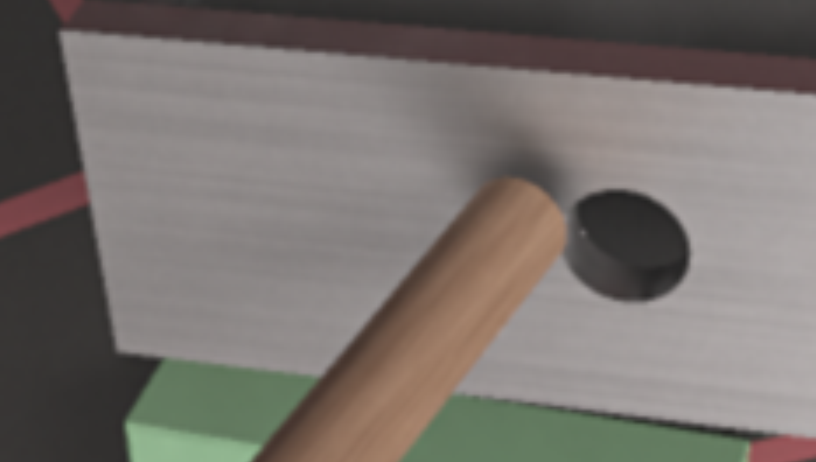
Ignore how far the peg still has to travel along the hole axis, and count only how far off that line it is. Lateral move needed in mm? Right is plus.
8.4 mm

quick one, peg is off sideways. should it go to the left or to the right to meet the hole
to the right

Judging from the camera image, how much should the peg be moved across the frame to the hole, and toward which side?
8.4 mm toward the right

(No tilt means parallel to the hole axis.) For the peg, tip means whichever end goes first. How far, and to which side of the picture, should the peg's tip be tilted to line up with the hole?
9° to the left

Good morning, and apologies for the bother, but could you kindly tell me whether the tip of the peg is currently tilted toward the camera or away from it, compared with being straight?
Toward

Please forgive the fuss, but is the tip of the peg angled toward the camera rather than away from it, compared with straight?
Yes
